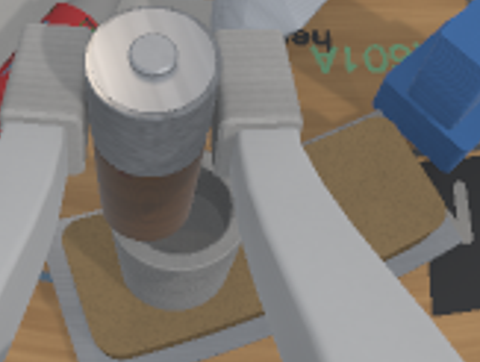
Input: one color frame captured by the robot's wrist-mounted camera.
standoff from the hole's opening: 2.7 mm
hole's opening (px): (179, 205)
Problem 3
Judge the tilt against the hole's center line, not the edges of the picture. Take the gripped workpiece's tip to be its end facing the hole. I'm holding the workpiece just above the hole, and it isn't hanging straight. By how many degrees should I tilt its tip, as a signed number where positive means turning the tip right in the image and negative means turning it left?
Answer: 2°
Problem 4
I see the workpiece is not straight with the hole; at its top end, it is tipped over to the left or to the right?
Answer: It is tipped to the right.
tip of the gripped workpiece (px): (146, 202)
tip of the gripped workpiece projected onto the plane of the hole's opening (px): (146, 207)
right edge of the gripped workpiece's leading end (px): (190, 202)
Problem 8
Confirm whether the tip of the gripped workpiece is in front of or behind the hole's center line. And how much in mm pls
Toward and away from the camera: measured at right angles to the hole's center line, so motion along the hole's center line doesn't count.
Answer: 0.2 mm in front
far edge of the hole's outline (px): (179, 161)
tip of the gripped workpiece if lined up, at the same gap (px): (180, 201)
